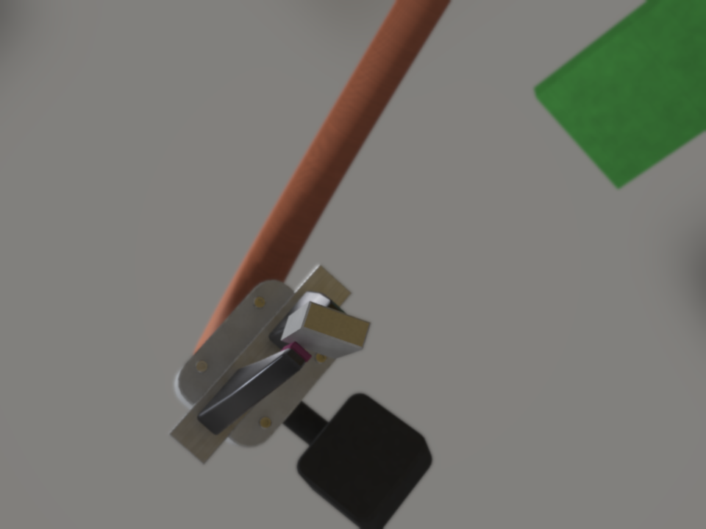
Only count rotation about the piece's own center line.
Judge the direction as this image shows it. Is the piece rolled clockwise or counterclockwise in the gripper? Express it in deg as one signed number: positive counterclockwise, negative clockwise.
23
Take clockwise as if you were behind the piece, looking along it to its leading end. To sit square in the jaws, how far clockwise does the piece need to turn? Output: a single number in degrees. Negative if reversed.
-23
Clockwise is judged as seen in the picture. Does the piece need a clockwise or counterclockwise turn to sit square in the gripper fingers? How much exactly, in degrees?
23 degrees clockwise
